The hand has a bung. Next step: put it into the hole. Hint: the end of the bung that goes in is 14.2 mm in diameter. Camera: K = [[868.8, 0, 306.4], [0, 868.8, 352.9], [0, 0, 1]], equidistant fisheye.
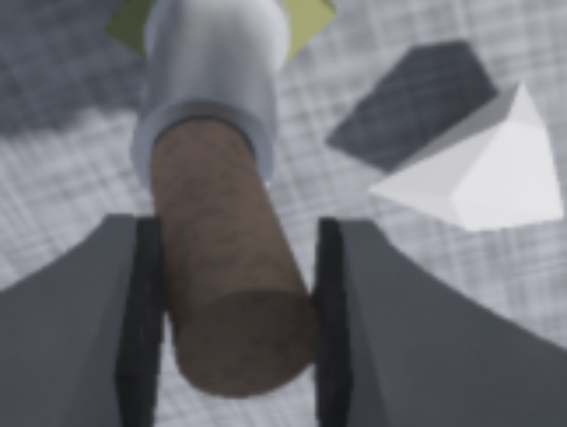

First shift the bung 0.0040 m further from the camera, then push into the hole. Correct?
Not yet. Tilt the bung's rear end 11° to the left and 5° further from the camera, pivoting on its tip. Then make that move, and push it straight in.

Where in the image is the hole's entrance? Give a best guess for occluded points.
(203, 160)

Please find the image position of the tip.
(199, 164)

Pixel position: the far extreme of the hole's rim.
(198, 201)

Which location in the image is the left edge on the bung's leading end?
(148, 165)

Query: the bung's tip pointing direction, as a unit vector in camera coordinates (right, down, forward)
[-0.24, -0.69, 0.68]

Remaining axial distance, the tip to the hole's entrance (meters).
0.0066 m

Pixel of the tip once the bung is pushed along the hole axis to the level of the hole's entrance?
(202, 135)
